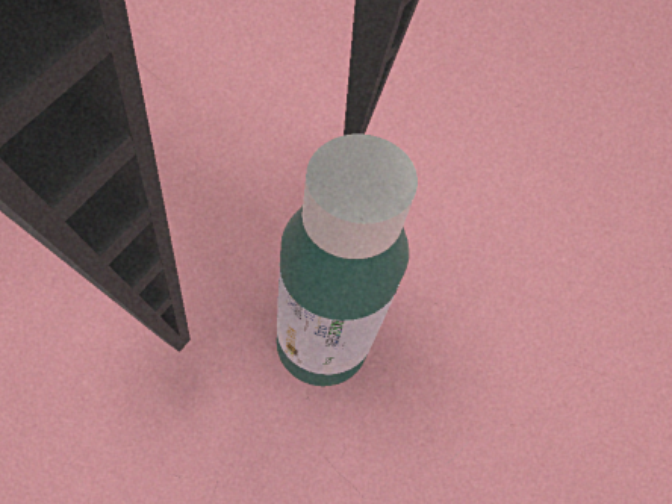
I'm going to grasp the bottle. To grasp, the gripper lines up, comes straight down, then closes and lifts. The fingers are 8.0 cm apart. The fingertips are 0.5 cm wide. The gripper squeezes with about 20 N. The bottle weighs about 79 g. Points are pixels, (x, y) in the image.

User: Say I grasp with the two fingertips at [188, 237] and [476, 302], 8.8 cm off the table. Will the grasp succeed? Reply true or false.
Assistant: false
